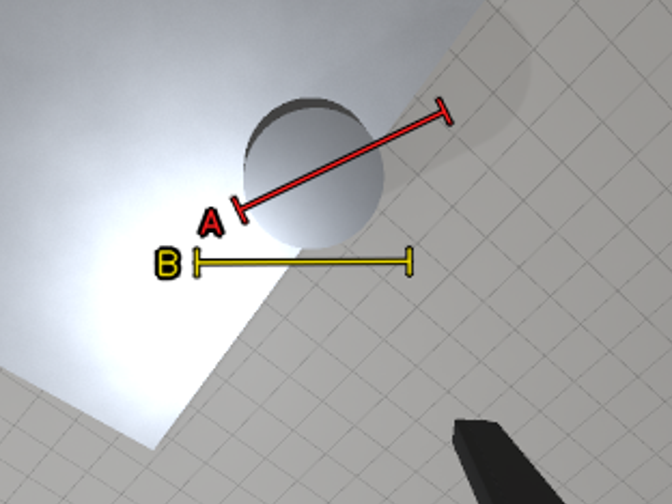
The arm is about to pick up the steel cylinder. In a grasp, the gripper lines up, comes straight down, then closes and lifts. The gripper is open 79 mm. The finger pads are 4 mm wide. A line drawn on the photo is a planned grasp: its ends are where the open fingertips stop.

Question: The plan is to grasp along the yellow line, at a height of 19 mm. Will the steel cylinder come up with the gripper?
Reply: No.
